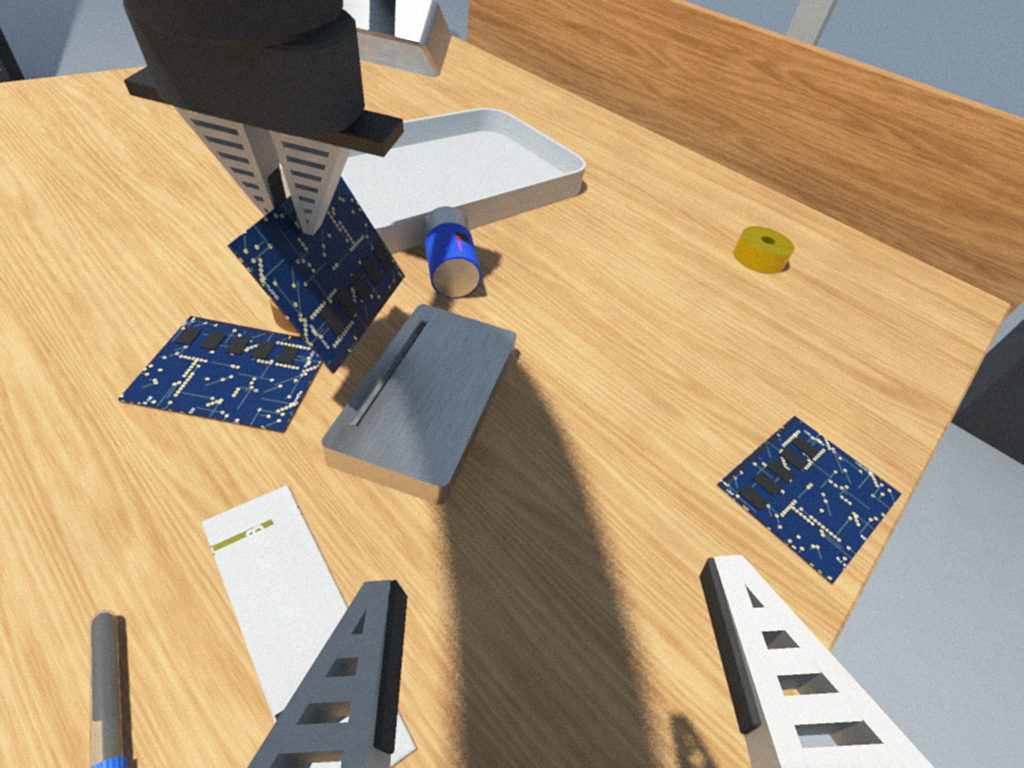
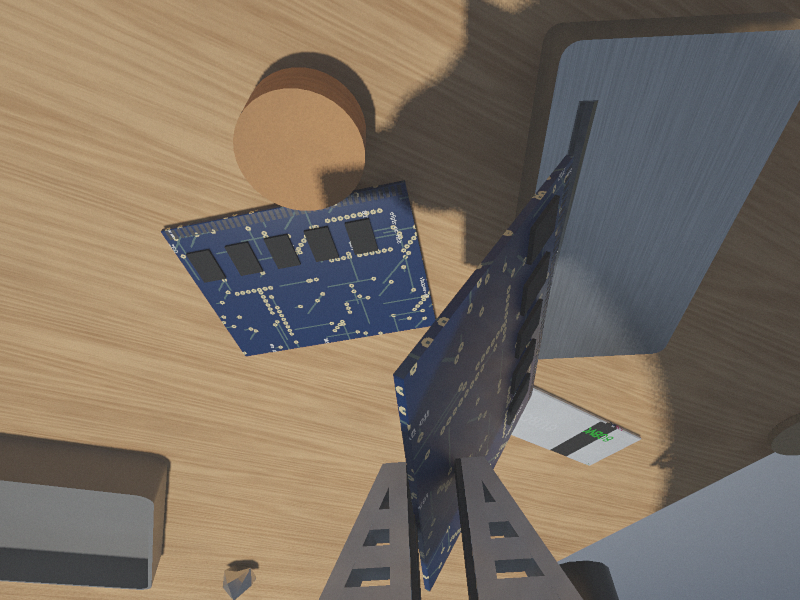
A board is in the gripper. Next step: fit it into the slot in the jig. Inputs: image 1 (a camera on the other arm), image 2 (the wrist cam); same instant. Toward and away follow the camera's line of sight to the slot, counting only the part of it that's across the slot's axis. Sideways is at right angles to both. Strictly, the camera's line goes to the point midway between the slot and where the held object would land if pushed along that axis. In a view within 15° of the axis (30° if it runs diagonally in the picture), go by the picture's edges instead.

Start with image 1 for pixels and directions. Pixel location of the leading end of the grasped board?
[372, 320]
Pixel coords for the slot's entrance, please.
[392, 367]
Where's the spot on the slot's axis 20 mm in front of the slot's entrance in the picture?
[391, 339]
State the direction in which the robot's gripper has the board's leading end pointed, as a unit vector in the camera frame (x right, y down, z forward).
[0.43, 0.73, 0.54]
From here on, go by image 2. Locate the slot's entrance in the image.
[555, 239]
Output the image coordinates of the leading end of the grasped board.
[545, 300]
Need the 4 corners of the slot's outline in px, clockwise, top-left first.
[581, 104], [594, 103], [538, 330], [529, 331]
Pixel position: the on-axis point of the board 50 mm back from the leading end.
[458, 447]
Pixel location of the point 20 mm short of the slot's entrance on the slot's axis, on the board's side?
[575, 282]
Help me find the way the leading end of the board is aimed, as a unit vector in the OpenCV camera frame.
[0.54, -0.60, 0.59]
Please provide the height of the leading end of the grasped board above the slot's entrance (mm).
28 mm
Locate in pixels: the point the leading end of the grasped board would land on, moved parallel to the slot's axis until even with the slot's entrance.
[522, 238]
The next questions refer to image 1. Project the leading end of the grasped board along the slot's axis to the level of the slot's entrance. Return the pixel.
[375, 360]
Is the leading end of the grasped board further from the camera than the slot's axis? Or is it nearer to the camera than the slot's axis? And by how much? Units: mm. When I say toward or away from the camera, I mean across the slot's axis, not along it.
further, 6 mm
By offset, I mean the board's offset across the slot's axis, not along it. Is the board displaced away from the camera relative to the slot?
Yes
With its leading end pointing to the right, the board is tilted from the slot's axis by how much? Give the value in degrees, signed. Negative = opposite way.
+30
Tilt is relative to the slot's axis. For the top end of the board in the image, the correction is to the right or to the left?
right
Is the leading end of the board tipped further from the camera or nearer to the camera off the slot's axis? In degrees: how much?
nearer, 18°
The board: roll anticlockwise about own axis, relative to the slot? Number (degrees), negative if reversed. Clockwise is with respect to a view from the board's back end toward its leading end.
+3
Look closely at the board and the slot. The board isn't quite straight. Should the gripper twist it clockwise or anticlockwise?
clockwise
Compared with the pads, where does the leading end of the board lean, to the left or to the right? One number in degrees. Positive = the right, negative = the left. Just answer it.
+34
